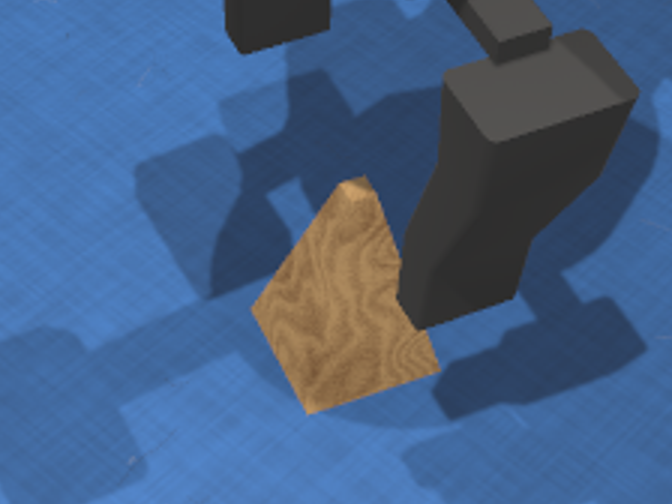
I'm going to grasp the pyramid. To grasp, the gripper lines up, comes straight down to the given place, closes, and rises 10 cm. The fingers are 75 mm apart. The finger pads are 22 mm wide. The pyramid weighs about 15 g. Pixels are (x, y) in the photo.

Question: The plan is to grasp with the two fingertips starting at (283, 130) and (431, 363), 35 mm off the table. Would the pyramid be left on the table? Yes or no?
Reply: No
